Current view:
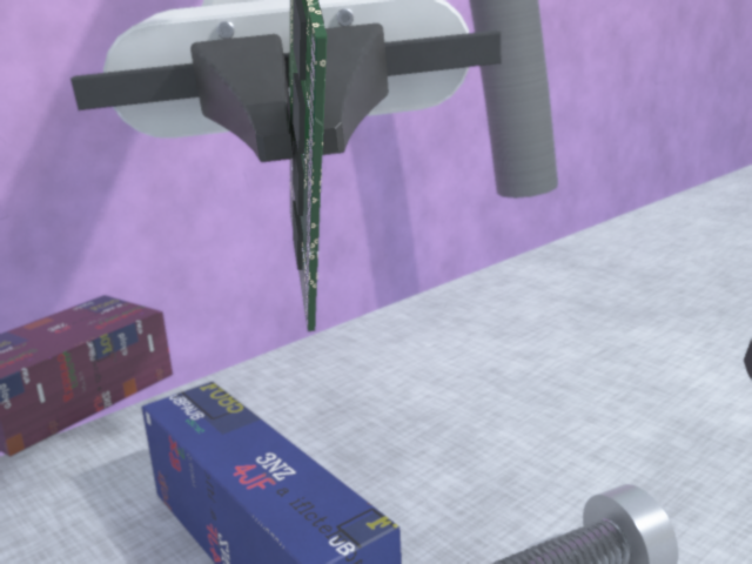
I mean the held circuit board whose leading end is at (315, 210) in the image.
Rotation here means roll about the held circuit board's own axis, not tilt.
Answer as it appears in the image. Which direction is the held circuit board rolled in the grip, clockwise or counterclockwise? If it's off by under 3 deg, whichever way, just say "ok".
clockwise
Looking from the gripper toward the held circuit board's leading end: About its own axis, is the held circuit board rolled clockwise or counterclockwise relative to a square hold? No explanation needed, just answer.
counterclockwise
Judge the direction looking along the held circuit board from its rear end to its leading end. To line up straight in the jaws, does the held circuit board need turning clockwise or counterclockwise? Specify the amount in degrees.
7 deg clockwise
